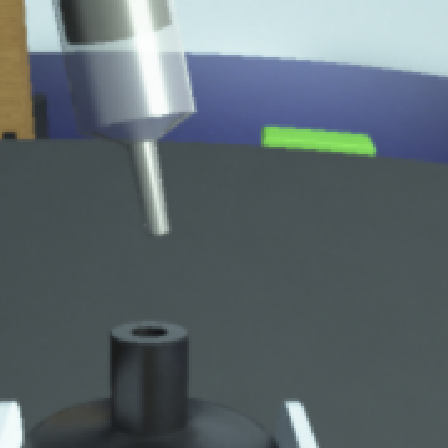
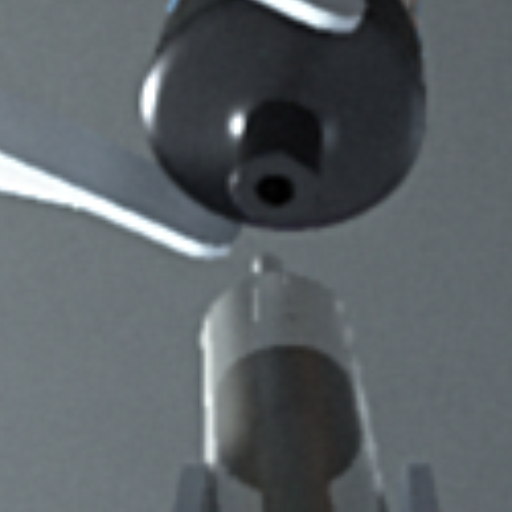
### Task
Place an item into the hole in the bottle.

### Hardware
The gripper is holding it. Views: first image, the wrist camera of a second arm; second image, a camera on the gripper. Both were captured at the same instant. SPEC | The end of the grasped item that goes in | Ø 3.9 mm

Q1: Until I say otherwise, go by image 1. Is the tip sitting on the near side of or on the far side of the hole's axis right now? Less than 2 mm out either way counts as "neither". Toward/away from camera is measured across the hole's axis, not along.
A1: neither
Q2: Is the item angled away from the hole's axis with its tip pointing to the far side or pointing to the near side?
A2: Near side
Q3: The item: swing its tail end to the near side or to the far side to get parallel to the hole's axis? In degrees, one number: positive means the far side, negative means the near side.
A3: -3
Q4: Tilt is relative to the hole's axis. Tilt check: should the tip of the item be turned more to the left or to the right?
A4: left
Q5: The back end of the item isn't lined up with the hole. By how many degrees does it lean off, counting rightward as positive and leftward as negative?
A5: -11°
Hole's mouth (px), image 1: (149, 331)
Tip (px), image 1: (158, 233)
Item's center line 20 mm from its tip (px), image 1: (130, 92)
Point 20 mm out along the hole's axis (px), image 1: (149, 191)
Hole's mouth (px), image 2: (275, 190)
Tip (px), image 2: (267, 264)
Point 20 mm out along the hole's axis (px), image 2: (263, 286)
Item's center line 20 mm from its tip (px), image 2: (278, 355)
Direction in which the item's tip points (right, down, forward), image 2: [-0.07, -0.67, 0.74]
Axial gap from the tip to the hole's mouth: 14.1 mm
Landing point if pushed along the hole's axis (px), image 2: (275, 198)
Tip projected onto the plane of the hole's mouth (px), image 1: (157, 330)
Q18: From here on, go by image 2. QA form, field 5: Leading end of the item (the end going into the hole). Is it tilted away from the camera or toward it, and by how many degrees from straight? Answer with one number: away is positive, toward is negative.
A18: 9°
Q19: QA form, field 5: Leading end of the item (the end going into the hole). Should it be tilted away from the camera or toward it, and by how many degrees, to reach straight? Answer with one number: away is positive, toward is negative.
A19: -9°
